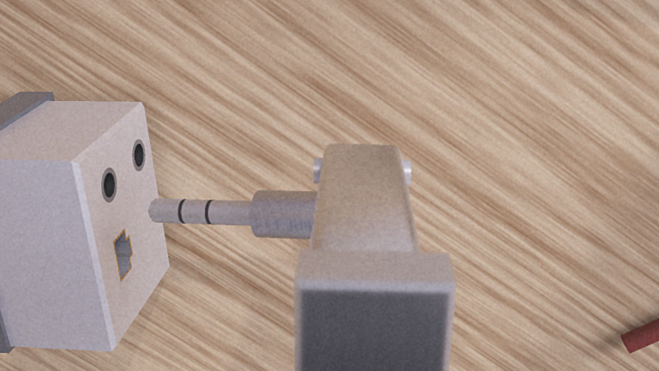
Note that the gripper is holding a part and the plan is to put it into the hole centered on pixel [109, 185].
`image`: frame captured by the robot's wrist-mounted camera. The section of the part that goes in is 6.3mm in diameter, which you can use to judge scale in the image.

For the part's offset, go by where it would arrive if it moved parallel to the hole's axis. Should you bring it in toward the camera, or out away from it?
Out away from it

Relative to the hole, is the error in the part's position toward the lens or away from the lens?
Toward the lens

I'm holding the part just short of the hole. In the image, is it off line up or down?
down

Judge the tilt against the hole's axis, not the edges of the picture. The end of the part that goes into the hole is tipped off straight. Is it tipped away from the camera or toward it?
away

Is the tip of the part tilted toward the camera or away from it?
away
